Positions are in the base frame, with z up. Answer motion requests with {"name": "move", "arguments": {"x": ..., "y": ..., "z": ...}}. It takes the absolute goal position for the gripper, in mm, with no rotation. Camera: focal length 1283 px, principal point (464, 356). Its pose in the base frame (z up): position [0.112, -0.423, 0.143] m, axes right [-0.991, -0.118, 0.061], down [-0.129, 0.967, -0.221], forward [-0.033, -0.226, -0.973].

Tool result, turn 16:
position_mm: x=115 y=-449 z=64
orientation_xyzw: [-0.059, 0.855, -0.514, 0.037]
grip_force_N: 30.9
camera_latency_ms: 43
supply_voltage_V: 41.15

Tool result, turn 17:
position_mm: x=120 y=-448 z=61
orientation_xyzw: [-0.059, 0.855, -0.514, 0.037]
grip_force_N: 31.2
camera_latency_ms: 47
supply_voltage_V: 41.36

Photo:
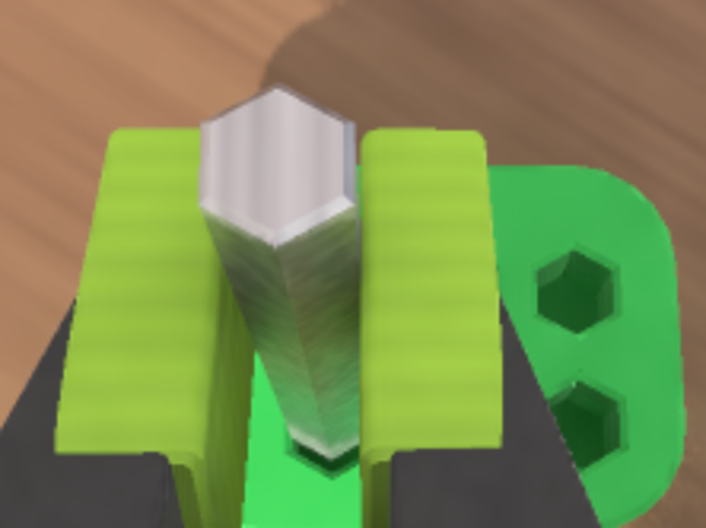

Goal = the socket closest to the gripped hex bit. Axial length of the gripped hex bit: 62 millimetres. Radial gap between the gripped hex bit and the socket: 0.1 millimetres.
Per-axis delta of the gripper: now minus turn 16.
x=5 y=1 z=-3
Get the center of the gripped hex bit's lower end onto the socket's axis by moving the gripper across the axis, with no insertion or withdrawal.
{"name": "move", "arguments": {"x": 120, "y": -447, "z": 61}}
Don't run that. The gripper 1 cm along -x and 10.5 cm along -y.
{"name": "move", "arguments": {"x": 110, "y": -553, "z": 61}}
